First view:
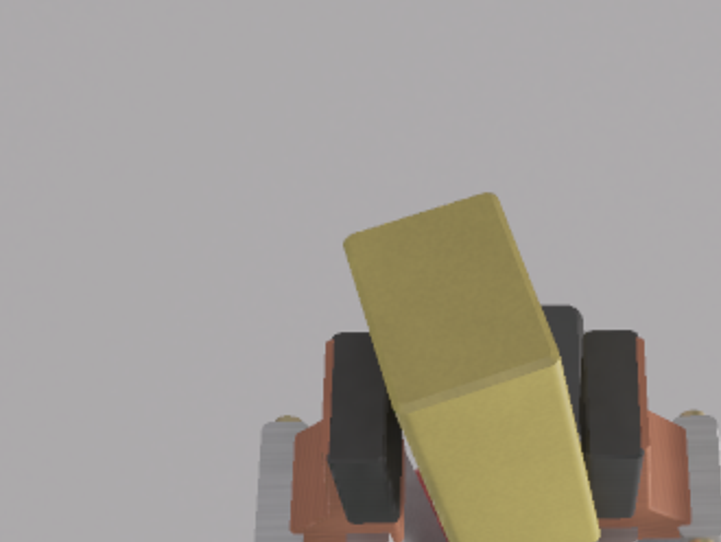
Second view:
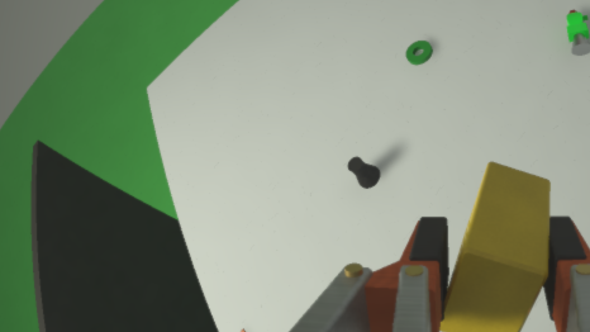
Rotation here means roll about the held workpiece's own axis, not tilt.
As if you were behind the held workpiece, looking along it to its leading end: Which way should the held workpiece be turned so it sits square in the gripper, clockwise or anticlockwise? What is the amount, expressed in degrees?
16 degrees anticlockwise
